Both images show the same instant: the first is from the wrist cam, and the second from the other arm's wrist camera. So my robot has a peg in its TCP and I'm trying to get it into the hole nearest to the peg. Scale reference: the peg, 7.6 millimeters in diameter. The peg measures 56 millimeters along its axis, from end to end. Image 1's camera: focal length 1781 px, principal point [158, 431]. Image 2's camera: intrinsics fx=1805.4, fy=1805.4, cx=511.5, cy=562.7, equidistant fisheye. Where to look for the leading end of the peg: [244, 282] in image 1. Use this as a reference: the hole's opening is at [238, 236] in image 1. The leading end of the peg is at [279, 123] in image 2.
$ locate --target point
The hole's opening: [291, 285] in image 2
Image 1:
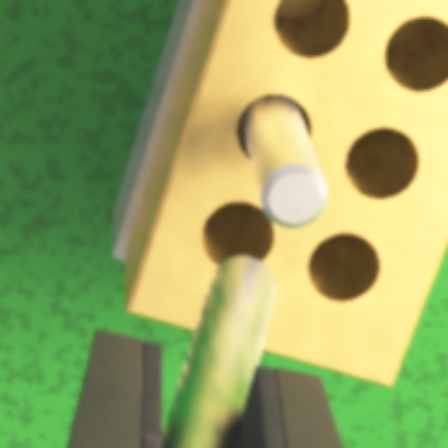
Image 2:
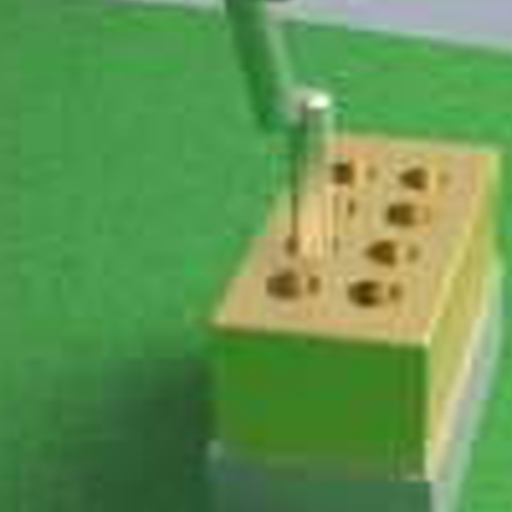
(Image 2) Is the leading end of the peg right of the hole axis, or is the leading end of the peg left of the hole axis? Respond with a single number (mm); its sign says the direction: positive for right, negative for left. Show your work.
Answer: Tip at [279, 123], hole at [291, 285]
Gap along the axis ≈ 29.6 mm
Pushed straight in, it lands at [284, 274]
Its miss has a component of 6.4 px left
Scale that way ≈ 5.69 px/mm
Offset = 6.4 / 5.69 = 1.1 mm
Answer: -1.1
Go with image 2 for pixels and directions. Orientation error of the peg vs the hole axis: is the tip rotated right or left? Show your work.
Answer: Tip at [279, 123]
20 mm back along its center line: [253, 24]
If it were straight, that would be at [275, 14]
The difference has a component of 22.3 px left
At about 6.17 px/mm, that's 22.3 / 6.17 = 3.6 mm
Its back end leans asin(3.6 / 20) = 10° that way, so its tip points right
Answer: right
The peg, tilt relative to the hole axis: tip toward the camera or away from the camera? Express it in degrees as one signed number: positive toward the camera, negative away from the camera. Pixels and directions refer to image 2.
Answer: -8
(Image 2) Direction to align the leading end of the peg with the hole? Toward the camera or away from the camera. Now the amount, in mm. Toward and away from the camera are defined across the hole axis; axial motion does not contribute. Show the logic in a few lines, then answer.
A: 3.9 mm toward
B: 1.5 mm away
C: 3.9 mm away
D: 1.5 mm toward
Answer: Image 2: tip at [279, 123], hole at [291, 285]
Image 1: tip at [244, 282], hole at [238, 236]
Let g be the gap along the axis, d the offset away from image 2's camera, and s the offset to the right in image 2
s ≈ -1.1 mm
In image 2 it looks 27.4 mm out along the axis: 0.86 g + 0.51 d = 27.4
In image 1 it looks 5.3 mm out along the axis: 0.31 g - 0.93 d + 0.21 s = 5.3
Solving: g = 29.5 mm, d = 3.9 mm
Answer: A
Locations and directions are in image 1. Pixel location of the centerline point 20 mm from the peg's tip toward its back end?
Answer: [220, 368]
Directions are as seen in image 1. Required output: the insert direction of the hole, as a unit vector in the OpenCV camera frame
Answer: [-0.02, -0.41, 0.91]
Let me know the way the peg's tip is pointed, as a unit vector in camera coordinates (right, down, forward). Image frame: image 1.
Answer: [0.17, -0.52, 0.84]
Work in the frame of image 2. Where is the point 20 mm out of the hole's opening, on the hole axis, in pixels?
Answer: [287, 184]
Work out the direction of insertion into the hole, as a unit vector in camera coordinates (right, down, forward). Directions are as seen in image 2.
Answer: [-0.03, 0.77, 0.64]
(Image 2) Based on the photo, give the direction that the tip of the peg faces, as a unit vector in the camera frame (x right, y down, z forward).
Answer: [0.13, 0.65, 0.75]
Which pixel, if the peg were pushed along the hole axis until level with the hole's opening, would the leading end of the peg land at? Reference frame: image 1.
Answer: [230, 207]
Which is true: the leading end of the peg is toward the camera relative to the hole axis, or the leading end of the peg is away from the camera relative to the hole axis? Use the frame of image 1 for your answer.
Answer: toward
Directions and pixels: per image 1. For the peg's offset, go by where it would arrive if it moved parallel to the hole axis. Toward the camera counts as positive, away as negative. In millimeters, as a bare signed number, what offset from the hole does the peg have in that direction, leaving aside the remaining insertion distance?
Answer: 4.0
